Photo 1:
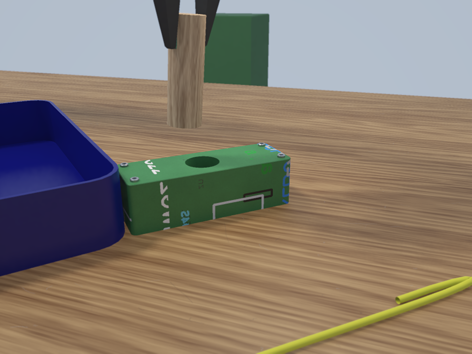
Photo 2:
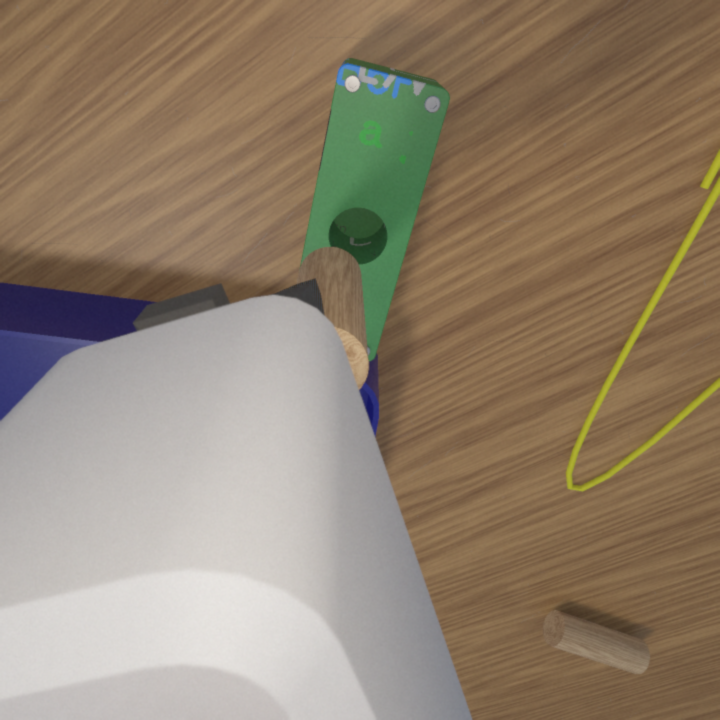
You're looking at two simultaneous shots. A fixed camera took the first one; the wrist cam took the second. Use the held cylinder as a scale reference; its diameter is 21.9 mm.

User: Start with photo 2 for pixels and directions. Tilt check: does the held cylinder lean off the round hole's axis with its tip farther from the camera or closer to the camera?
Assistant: farther
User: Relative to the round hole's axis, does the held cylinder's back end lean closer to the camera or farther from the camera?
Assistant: closer
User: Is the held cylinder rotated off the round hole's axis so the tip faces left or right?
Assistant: left
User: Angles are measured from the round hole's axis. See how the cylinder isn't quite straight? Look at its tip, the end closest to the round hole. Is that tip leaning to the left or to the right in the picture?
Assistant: Left
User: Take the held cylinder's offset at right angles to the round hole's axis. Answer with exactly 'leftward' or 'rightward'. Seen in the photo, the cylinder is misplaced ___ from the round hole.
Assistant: leftward
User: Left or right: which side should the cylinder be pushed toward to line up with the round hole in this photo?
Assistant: right
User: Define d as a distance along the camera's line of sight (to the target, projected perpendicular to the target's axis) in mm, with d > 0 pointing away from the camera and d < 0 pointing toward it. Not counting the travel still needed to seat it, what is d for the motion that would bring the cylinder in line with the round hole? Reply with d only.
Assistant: -7.4
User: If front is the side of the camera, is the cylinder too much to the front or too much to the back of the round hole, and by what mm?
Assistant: Too much to the back, 7.4 mm.
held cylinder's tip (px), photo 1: [184, 123]
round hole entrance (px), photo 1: [202, 161]
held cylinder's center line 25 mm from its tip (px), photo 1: [185, 84]
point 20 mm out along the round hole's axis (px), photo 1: [201, 131]
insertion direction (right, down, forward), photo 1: [0.00, 0.93, 0.37]
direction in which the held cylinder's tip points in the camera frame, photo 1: [-0.07, 0.93, 0.36]
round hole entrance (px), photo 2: [357, 236]
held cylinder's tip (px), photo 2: [330, 277]
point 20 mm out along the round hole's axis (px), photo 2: [357, 255]
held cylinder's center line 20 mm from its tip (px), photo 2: [328, 298]
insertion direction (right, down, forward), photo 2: [0.02, -0.51, 0.86]
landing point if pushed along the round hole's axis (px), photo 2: [333, 252]
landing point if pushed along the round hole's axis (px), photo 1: [186, 160]
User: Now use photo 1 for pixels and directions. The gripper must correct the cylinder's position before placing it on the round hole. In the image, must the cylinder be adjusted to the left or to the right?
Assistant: To the right
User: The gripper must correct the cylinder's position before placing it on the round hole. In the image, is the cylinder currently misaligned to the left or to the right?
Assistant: To the left
